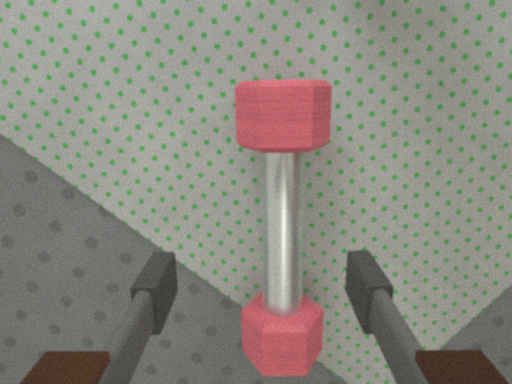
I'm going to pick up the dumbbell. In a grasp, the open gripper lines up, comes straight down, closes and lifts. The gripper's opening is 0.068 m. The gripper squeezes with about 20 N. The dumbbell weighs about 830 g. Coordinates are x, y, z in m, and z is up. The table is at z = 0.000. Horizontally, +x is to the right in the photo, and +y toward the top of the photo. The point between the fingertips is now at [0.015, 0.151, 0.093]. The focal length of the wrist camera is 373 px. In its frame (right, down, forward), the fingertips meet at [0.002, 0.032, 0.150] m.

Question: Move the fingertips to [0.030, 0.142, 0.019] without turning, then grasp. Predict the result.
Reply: It's held firmly, and lifts cleanly.

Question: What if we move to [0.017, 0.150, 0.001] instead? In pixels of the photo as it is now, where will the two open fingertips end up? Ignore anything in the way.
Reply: [210, 206] and [316, 205]

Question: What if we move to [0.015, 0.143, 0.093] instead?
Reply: [177, 290] and [343, 289]

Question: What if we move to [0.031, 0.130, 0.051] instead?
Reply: [226, 272] and [355, 271]
